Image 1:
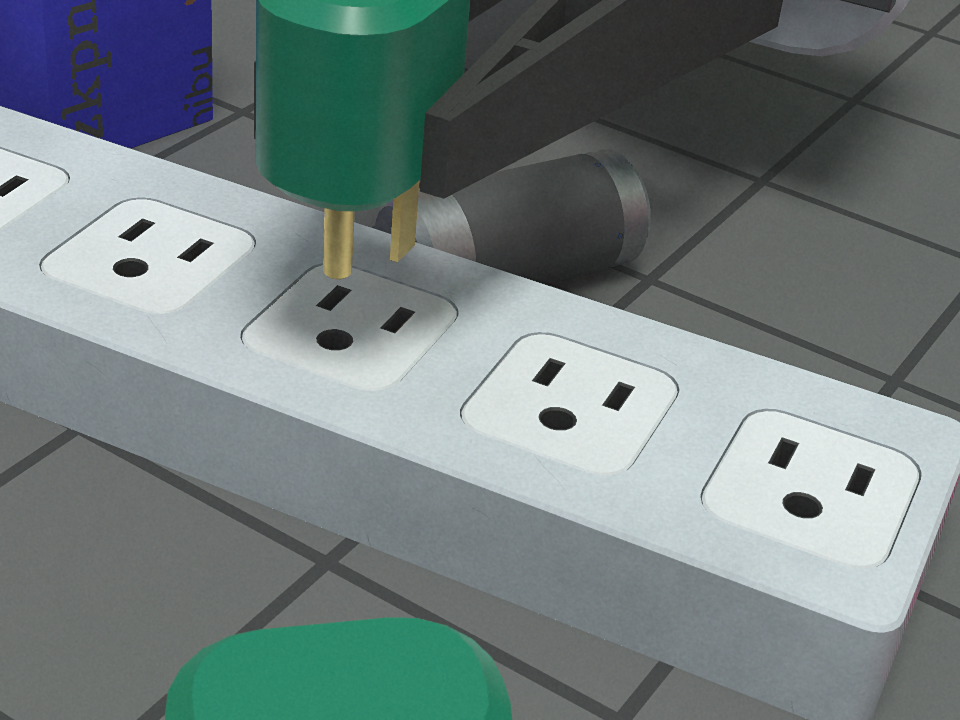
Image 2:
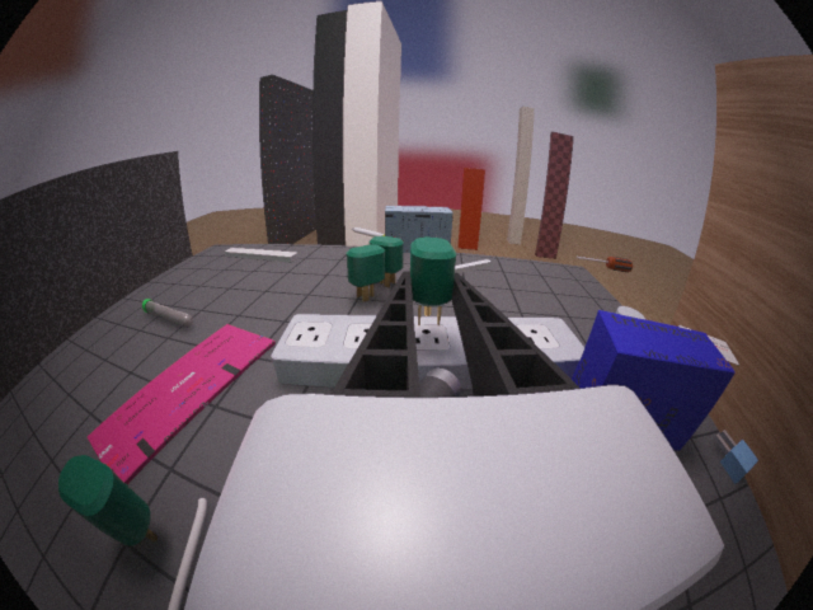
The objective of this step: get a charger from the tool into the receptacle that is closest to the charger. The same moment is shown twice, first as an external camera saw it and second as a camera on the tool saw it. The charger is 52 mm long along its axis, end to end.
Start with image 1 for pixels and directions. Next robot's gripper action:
It's lined up and straight, so slide it straight in.
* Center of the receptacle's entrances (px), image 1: [351, 323]
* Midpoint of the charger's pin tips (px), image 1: [354, 257]
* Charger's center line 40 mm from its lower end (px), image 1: [364, 37]
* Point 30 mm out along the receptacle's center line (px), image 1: [358, 170]
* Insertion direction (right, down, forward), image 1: [-0.08, 0.81, 0.58]
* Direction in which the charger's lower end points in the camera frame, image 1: [-0.08, 0.81, 0.59]
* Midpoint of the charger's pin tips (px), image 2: [428, 319]
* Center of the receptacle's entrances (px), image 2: [426, 336]
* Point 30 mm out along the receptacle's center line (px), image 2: [429, 297]
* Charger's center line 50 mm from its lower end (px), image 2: [432, 247]
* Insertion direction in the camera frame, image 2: [-0.03, 0.88, 0.48]
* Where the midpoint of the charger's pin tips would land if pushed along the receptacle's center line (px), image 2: [426, 336]
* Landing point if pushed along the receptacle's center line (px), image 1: [351, 322]

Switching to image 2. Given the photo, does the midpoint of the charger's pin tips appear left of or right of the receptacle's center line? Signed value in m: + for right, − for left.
0.0000
